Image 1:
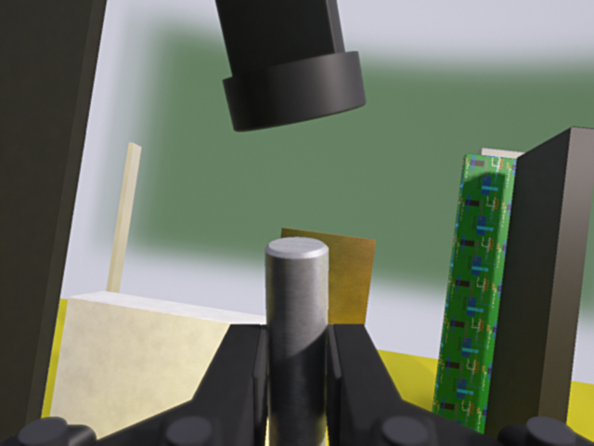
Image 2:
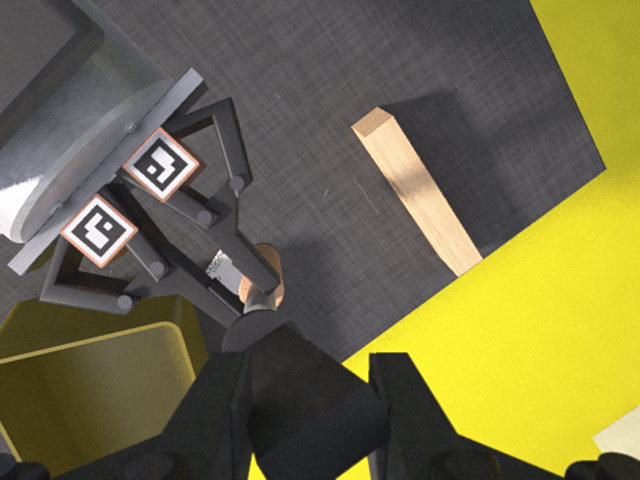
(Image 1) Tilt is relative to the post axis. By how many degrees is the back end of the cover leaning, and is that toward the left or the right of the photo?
11°, toward the left.

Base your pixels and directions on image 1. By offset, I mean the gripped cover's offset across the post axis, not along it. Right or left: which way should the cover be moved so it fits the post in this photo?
left

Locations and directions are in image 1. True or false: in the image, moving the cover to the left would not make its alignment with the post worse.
True

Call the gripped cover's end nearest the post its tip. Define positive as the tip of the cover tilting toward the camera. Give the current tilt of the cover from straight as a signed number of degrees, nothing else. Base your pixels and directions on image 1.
-2

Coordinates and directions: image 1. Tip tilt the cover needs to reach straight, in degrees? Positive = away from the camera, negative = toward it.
-2°

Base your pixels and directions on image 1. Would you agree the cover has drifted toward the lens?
No

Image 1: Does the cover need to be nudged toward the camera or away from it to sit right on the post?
Toward it
